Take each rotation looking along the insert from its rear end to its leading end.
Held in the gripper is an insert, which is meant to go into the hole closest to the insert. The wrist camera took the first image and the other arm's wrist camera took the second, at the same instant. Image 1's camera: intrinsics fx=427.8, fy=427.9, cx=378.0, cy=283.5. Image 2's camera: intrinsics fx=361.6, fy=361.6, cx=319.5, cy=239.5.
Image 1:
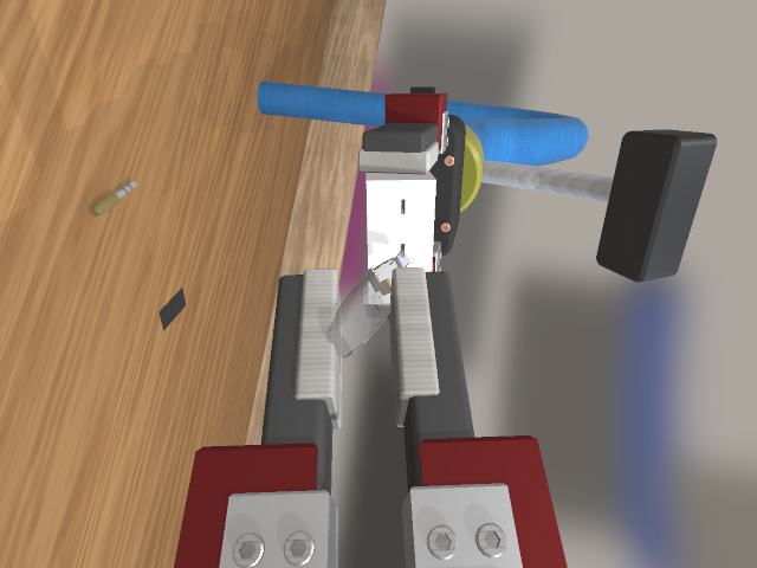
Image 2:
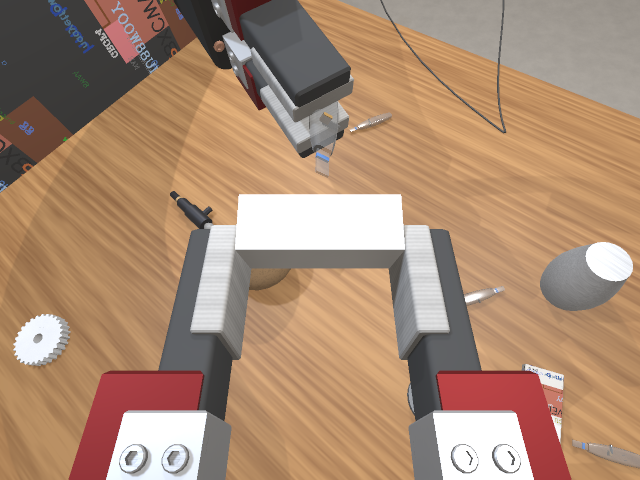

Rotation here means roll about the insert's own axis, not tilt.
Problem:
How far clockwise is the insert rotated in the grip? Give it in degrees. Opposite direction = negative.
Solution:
-30

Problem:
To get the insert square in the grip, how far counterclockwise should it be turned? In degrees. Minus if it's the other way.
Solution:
-30
